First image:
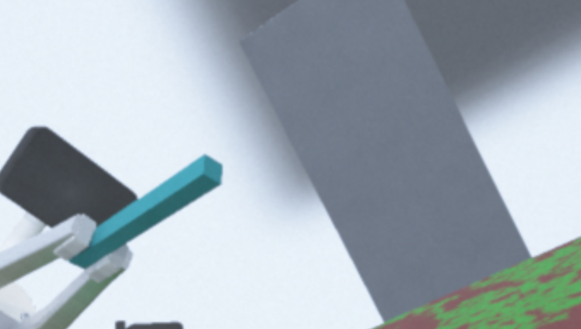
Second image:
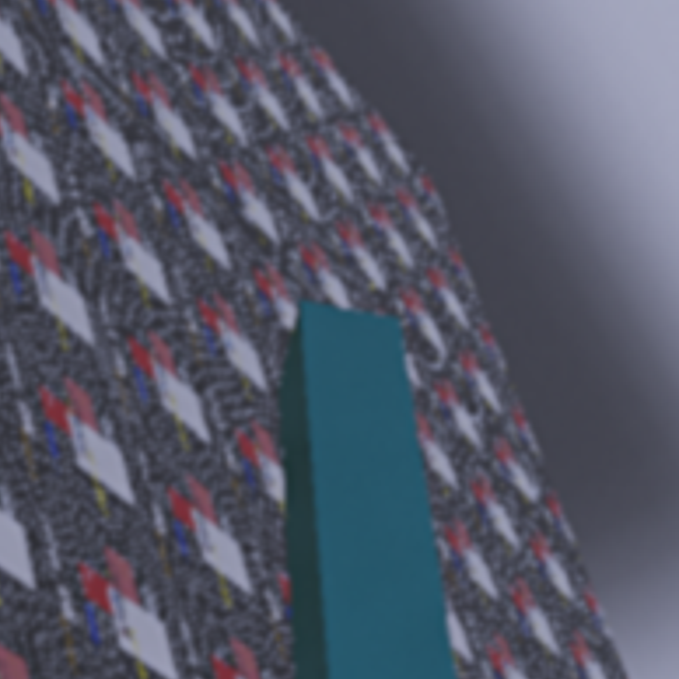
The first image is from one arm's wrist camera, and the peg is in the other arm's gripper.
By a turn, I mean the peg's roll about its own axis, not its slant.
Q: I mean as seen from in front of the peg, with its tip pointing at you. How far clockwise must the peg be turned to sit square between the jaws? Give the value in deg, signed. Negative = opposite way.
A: 12
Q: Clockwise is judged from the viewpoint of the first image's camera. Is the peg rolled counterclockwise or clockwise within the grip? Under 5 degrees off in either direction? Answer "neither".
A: Counterclockwise
